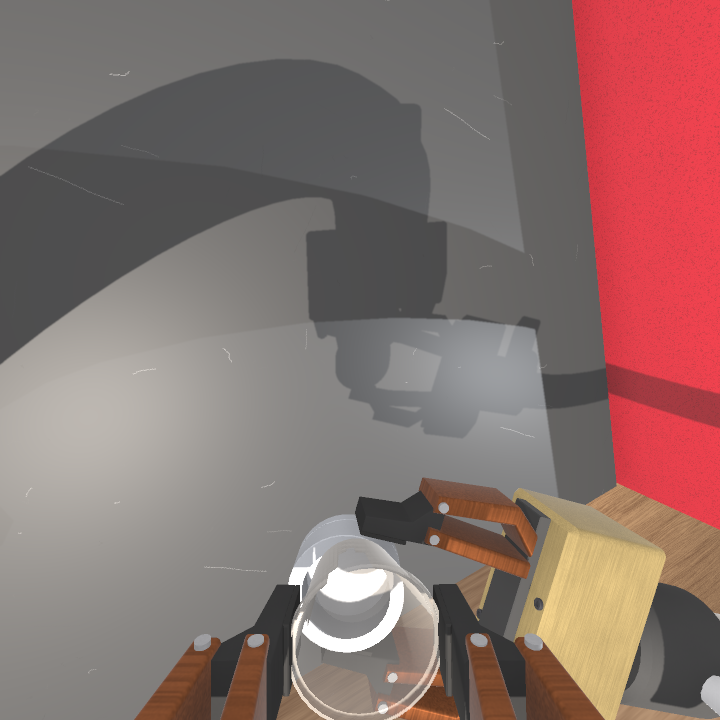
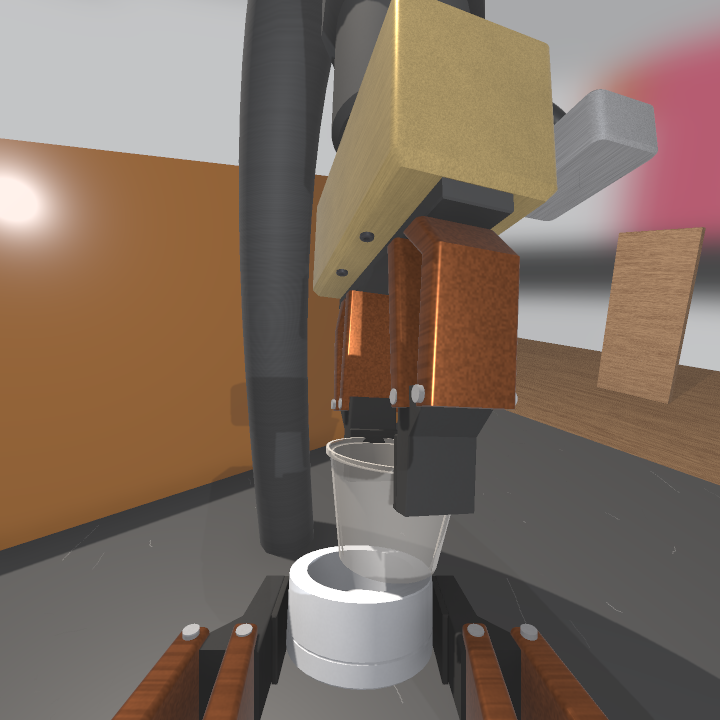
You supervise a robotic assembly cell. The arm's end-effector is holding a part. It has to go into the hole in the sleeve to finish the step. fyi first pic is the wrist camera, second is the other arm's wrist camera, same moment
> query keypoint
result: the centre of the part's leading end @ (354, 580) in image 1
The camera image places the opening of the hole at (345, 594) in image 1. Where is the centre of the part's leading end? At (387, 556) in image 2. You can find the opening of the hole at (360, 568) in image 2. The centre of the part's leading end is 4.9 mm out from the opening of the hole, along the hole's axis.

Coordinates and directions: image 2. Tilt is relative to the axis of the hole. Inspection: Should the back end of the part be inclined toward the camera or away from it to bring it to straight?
The back end should be inclined 7° away from the camera.

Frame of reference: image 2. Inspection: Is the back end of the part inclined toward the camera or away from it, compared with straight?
The back end is inclined 7° toward the camera.

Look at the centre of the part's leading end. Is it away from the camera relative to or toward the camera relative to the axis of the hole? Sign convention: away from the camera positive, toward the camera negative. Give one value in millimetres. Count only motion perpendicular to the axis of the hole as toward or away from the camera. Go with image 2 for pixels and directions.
-1.0

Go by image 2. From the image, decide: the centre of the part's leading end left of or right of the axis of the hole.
right
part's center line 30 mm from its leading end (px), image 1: (364, 627)
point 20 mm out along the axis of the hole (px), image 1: (343, 625)
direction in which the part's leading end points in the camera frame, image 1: [-0.12, 0.04, 0.99]
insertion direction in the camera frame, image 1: [0.01, 0.01, 1.00]
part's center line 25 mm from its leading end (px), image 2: (392, 487)
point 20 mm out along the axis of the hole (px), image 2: (362, 511)
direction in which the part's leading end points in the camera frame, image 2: [-0.09, 1.00, -0.03]
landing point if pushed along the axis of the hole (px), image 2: (386, 570)
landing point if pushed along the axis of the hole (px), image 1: (355, 574)
